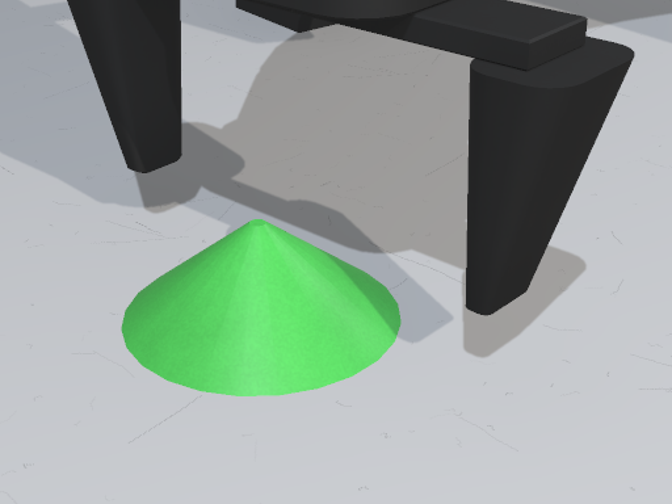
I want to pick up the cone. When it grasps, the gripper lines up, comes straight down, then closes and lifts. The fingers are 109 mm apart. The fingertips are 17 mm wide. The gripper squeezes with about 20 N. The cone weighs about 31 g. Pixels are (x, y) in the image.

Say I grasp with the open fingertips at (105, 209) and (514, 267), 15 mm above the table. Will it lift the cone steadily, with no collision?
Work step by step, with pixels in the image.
Way in: clear.
The fingers overlap it by 6 mm from their tips.
They meet a corner or a slope.
That's too steep for friction to hold.
Answer: No.
